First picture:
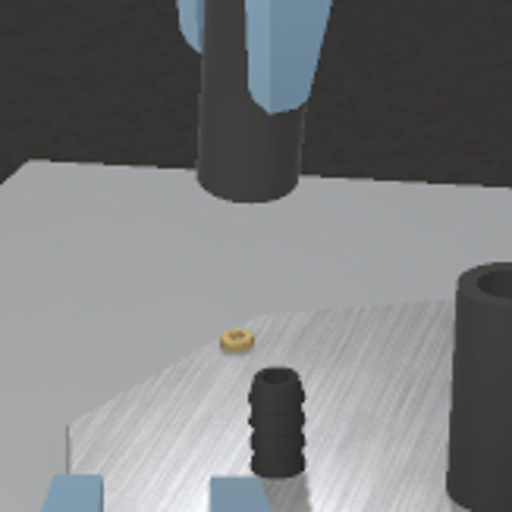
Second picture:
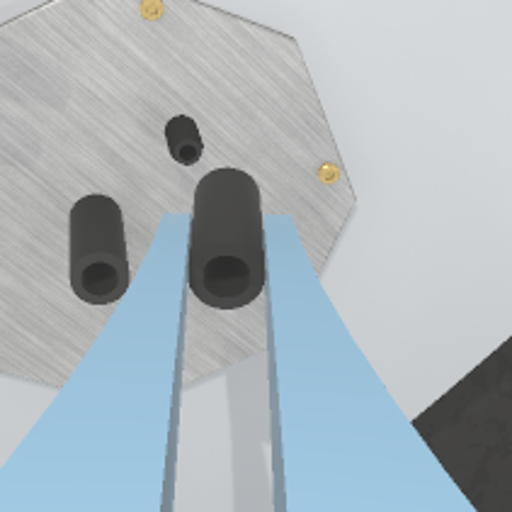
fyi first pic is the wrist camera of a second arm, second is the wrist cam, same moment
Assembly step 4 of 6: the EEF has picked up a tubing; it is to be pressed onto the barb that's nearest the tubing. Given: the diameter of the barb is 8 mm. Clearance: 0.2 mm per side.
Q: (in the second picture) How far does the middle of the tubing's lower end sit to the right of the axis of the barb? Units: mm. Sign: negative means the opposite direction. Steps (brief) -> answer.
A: Leading end at (227, 197), barb at (187, 152)
Gap along the axis ≈ 26.9 mm
Pushed straight on, it lands at (208, 147)
Its miss has a component of 21.5 px to the right
Scale that way ≈ 4.44 px/mm
Offset = 21.5 / 4.44 = 4.8 mm
=> 4.8
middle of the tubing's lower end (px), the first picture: (247, 179)
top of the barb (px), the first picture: (276, 377)
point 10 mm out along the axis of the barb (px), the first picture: (274, 310)
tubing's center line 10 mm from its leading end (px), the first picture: (252, 106)
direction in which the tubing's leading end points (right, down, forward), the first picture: [-0.01, 0.73, 0.68]
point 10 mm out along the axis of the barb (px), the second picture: (193, 170)
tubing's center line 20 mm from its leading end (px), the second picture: (226, 246)
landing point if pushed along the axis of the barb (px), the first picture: (252, 365)
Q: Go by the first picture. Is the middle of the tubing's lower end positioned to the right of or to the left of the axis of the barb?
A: left
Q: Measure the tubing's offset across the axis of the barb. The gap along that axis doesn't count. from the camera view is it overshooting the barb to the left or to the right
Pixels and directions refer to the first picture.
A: to the left
